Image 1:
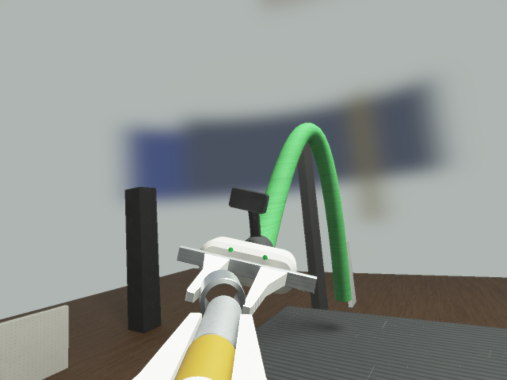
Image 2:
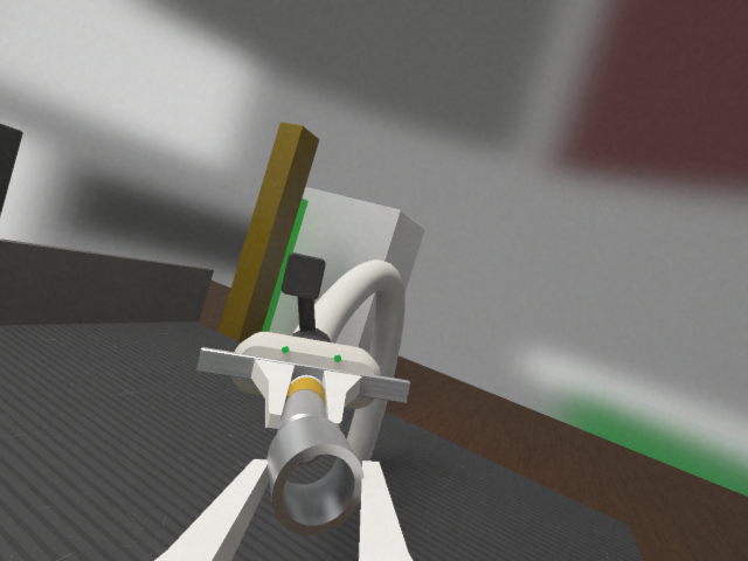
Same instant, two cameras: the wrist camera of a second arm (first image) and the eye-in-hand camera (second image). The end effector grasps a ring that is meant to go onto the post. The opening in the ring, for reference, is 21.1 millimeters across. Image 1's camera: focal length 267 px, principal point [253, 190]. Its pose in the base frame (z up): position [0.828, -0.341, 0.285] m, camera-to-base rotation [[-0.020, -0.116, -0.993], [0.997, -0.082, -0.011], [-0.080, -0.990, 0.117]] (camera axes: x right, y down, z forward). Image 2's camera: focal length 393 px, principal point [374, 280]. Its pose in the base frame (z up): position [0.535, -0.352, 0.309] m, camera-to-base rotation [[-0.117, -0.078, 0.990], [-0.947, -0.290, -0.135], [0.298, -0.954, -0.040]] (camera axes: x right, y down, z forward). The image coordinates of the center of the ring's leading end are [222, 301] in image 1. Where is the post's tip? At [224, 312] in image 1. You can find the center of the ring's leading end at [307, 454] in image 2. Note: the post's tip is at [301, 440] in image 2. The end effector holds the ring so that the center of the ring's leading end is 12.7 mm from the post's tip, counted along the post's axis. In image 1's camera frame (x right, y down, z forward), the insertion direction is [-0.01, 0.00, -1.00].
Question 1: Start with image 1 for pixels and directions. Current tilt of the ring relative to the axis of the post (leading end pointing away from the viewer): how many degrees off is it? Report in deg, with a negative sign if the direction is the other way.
-6

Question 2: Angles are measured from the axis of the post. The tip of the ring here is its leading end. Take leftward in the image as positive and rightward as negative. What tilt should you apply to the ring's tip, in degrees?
10°

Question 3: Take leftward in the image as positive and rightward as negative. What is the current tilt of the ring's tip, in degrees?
-10°
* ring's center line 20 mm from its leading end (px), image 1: [220, 290]
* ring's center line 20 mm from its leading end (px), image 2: [318, 486]
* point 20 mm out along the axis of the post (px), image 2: [300, 463]
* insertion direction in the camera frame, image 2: [-0.15, 0.03, 0.99]
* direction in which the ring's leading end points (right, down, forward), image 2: [-0.32, -0.06, 0.94]
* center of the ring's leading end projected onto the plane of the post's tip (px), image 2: [308, 440]
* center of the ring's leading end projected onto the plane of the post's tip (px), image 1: [219, 311]

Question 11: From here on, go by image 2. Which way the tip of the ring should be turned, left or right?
It should be turned to the right.

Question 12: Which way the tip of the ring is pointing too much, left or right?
It points too much to the left.
